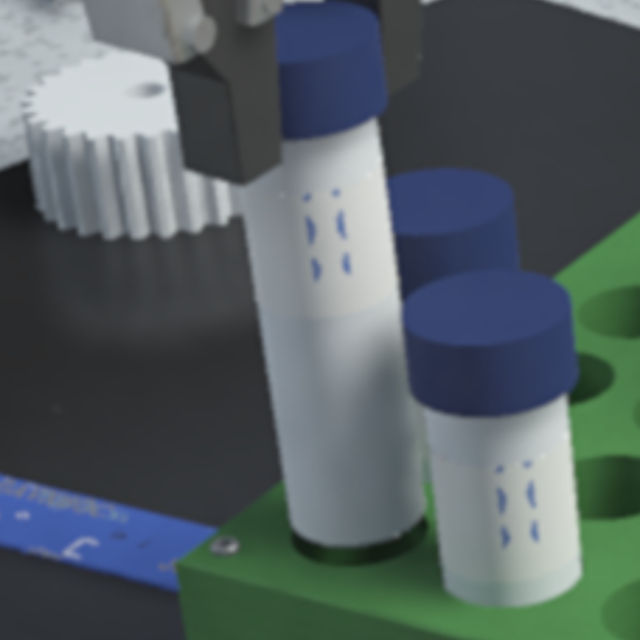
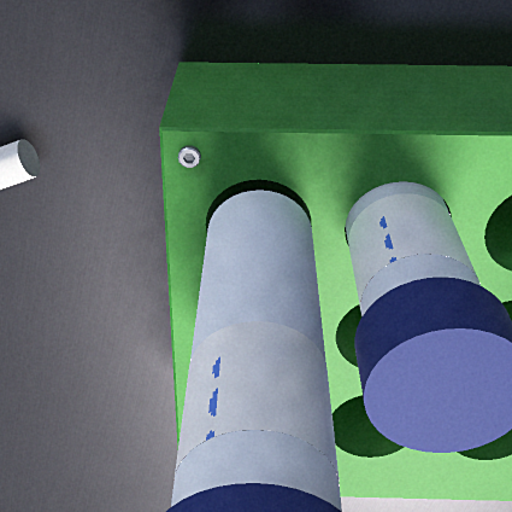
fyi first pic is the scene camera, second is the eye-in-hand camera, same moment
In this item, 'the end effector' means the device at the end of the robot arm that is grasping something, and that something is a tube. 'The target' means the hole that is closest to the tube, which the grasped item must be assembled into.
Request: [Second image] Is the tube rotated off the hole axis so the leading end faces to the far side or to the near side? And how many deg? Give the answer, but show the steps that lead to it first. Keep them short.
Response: Leading end at [259, 233]
50 mm back along its center line: [257, 441]
If it were straight, that would be at [258, 444]
The difference has a component of 3.0 px to the near side
At about 5.33 px/mm, that's 3.0 / 5.33 = 0.6 mm
Its rear end leans asin(0.6 / 50) = 1° that way, so its leading end points to the far side
Answer: Far side, 1°
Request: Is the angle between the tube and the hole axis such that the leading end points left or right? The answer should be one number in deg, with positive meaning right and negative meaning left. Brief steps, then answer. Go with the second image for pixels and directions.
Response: Leading end at [259, 233]
50 mm back along its center line: [257, 441]
If it were straight, that would be at [258, 444]
The difference has a component of 1.4 px left
At about 7.62 px/mm, that's 1.4 / 7.62 = 0.2 mm
Its rear end leans asin(0.2 / 50) = 0° that way
Answer: 0
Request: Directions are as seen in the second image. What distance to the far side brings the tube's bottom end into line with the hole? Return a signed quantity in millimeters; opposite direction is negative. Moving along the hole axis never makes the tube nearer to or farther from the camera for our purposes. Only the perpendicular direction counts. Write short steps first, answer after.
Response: The second image: leading end at [259, 233], hole at [258, 225]
The first image: leading end at [359, 516], hole at [359, 531]
Let g be the gap along the axis, d the offset away from the second image's camera, and s the offset to the right in the second image
s ≈ 0.3 mm
In the second image it looks 1.4 mm out along the axis: 0.54 g + 0.84 d = 1.4
In the first image it looks 2.3 mm out along the axis: 0.87 g - 0.3 d + 0.38 s = 2.3
Solving: g = 2.5 mm, d = 0.0 mm
Answer: 0.0
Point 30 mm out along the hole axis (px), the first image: [337, 354]
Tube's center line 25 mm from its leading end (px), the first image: [338, 368]
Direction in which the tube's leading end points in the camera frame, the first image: [0.05, 0.86, 0.51]
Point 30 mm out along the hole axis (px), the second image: [257, 328]
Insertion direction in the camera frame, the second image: [0.03, -0.47, 0.88]
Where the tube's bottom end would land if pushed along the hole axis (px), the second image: [259, 226]
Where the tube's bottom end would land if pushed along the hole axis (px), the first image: [361, 531]
